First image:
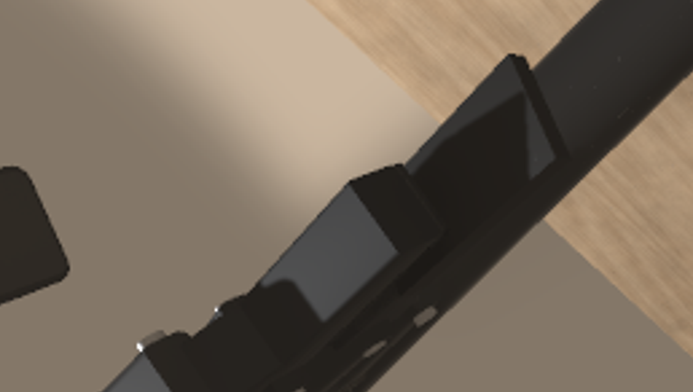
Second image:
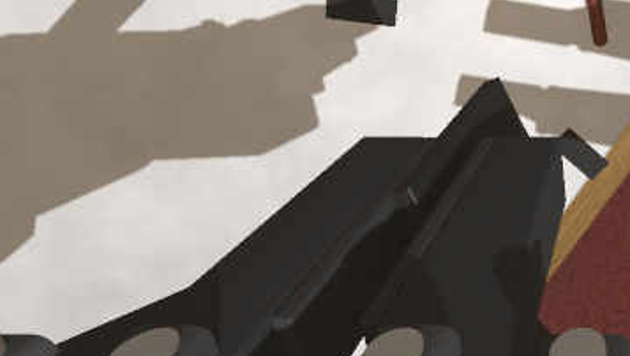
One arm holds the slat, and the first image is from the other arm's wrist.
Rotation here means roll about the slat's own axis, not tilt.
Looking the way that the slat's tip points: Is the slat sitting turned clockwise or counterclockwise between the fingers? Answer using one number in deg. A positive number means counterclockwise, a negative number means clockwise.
20
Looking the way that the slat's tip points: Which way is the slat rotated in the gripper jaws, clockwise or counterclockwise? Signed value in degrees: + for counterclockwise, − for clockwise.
20
